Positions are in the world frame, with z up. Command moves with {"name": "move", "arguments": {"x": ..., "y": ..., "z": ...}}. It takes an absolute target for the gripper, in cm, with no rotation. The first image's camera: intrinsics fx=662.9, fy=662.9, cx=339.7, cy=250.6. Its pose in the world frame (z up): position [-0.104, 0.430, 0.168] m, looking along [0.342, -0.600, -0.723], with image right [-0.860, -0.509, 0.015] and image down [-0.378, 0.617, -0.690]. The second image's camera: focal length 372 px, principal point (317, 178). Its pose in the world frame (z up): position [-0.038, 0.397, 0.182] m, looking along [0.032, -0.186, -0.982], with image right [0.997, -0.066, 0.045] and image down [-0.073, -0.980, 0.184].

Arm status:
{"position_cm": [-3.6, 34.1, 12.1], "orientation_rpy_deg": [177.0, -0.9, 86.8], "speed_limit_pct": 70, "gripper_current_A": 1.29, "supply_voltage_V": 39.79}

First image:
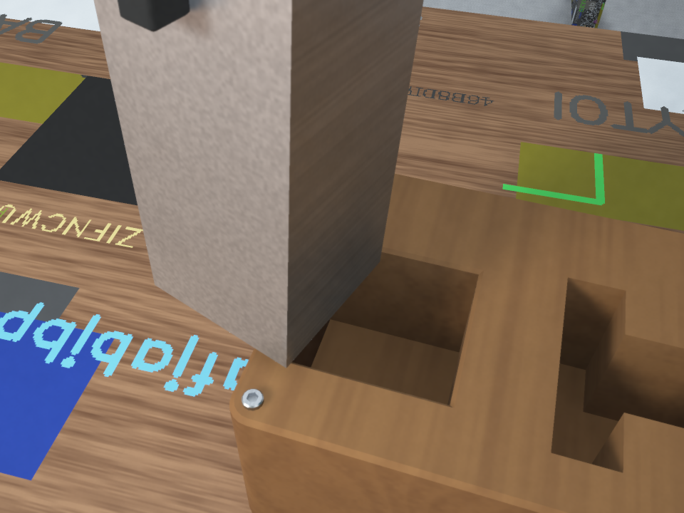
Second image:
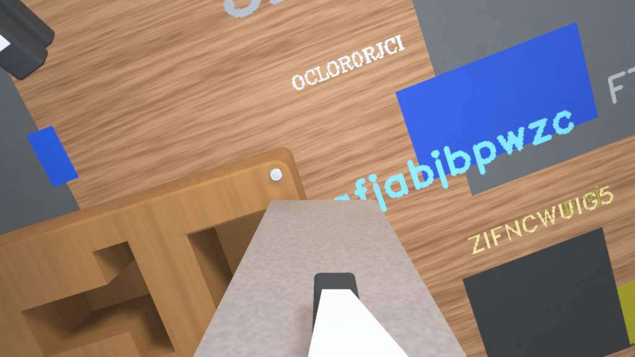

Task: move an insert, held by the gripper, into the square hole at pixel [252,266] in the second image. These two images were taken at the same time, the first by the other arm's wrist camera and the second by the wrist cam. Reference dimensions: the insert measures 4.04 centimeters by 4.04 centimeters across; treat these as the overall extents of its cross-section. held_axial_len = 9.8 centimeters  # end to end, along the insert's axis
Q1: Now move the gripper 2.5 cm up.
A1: {"name": "move", "arguments": {"x": -3.6, "y": 34.1, "z": 14.6}}
